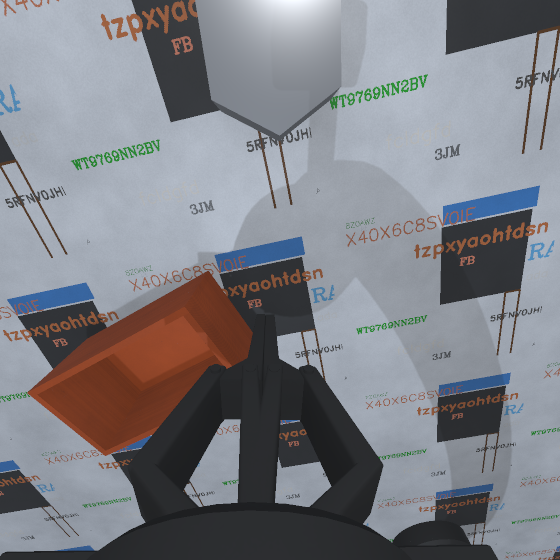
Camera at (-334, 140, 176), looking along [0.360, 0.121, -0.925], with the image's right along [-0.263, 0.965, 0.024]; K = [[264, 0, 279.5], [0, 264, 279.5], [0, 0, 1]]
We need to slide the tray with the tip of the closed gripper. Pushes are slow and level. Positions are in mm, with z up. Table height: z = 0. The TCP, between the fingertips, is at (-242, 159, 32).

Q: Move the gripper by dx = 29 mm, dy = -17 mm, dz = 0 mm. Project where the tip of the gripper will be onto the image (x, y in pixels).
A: (230, 361)

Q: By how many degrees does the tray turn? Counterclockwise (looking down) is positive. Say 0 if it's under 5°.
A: -12

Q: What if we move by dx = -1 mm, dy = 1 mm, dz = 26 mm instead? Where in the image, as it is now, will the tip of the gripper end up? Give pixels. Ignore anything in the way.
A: (266, 355)

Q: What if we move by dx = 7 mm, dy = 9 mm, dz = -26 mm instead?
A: (275, 321)

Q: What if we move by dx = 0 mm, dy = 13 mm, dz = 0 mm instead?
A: (284, 334)

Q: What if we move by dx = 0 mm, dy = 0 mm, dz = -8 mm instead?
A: (265, 323)

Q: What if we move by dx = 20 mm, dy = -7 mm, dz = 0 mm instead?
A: (247, 353)

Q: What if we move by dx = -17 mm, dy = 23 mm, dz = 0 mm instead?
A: (307, 315)
